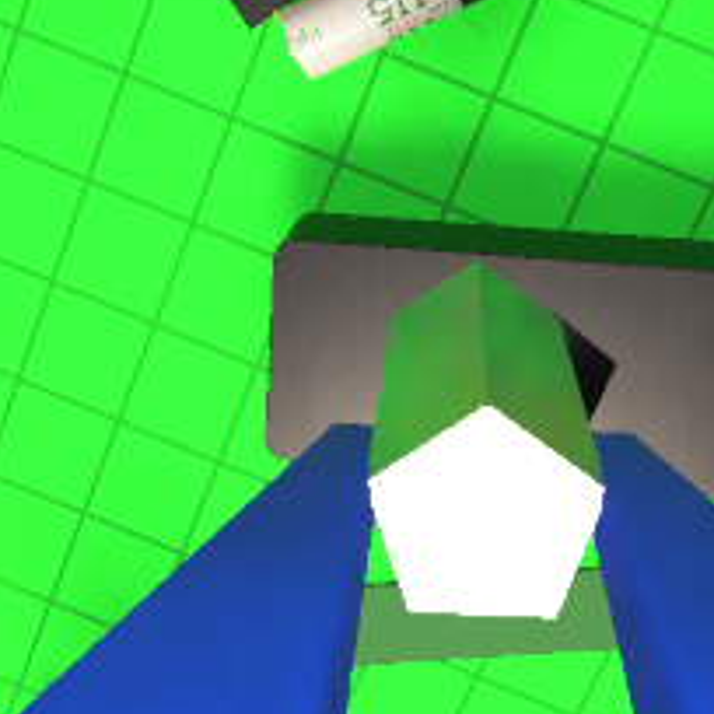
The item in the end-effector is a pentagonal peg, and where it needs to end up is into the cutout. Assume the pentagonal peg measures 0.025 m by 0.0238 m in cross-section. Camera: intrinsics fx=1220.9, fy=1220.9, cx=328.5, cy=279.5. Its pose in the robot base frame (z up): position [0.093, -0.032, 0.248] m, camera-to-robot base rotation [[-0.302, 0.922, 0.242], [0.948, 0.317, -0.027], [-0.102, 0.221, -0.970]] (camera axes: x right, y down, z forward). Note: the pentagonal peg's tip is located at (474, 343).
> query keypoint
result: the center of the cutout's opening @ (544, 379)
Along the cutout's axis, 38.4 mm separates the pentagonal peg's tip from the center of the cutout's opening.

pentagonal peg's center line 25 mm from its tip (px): (477, 402)
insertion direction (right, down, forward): [0.10, -0.22, 0.97]
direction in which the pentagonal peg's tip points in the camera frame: [0.10, -0.26, 0.96]
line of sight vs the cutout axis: 18 deg
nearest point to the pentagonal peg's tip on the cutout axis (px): (561, 454)
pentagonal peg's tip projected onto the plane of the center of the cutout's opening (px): (471, 286)
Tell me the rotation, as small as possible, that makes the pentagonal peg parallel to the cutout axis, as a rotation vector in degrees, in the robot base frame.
[1, -2, 0]
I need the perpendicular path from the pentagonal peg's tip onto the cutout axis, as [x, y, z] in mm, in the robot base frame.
[12.3, 18.4, 0.0]
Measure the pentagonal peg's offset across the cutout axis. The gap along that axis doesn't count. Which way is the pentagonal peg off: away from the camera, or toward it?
toward
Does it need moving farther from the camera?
Yes.
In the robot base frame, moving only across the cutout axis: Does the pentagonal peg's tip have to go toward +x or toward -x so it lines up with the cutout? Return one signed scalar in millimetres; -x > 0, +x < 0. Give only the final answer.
-12.3
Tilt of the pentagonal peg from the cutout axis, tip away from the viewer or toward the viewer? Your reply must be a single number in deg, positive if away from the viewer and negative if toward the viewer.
-2
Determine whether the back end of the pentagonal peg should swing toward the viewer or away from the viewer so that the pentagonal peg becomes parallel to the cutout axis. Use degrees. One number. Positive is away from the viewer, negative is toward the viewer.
-2
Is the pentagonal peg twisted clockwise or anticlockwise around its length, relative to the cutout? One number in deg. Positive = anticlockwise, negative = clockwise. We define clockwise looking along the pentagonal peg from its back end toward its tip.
3
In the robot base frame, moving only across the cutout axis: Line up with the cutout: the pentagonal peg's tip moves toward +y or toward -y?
+y
